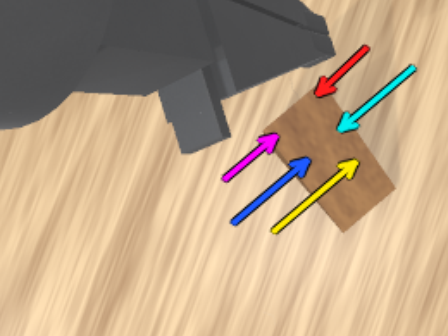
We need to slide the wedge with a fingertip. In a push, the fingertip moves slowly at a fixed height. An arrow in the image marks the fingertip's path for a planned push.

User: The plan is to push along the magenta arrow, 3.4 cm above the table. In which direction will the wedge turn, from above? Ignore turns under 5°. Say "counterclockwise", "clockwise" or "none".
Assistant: clockwise
